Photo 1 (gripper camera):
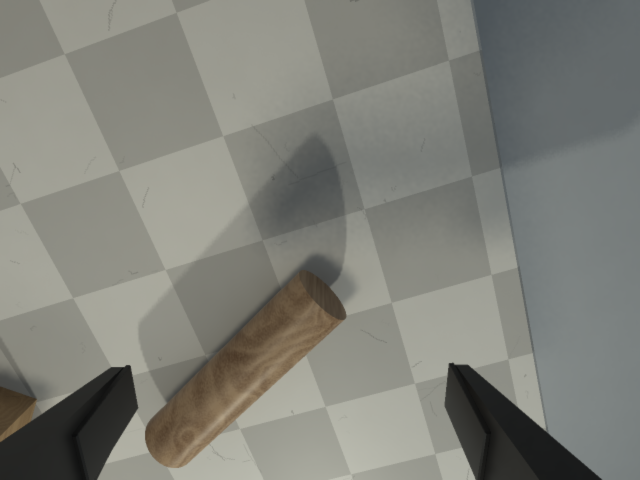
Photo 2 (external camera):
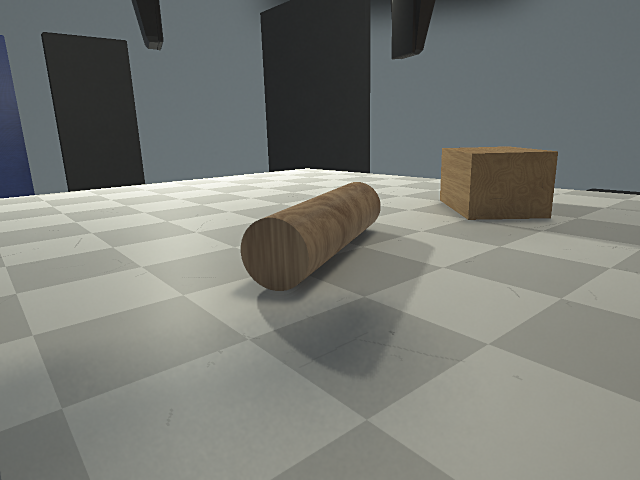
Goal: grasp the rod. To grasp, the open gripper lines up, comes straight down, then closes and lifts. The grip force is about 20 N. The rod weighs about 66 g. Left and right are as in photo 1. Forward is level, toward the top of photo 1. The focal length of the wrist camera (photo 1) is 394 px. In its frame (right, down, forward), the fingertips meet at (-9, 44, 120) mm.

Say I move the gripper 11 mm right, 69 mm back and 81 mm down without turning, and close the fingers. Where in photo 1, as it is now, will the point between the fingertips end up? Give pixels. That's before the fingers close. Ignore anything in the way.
(324, 393)

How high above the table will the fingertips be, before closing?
16 mm

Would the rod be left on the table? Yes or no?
Yes

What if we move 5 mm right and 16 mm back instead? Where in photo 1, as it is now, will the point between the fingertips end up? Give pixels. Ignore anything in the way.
(308, 427)

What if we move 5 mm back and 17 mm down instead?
(294, 364)

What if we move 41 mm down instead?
(298, 319)

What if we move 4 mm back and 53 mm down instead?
(299, 313)

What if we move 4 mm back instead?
(290, 397)

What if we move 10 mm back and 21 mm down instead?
(295, 369)

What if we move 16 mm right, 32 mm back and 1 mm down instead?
(340, 466)

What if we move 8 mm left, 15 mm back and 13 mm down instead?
(271, 397)
